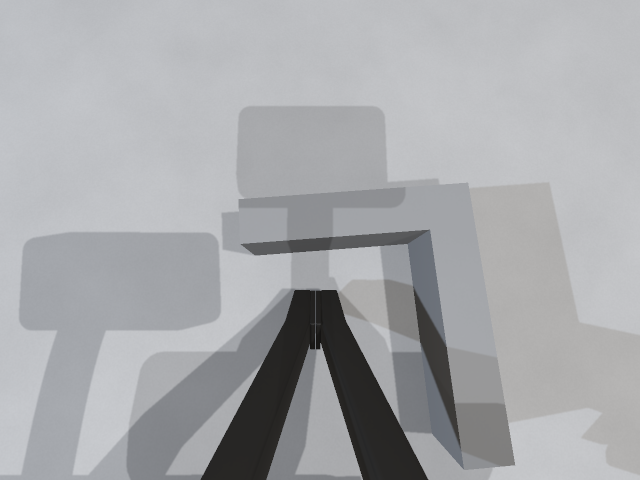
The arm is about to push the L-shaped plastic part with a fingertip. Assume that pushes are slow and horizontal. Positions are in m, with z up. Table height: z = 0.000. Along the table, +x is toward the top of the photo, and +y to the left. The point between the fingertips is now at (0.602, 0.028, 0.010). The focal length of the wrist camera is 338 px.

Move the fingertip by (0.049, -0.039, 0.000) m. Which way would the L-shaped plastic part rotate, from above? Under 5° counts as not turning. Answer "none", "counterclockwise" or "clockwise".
clockwise
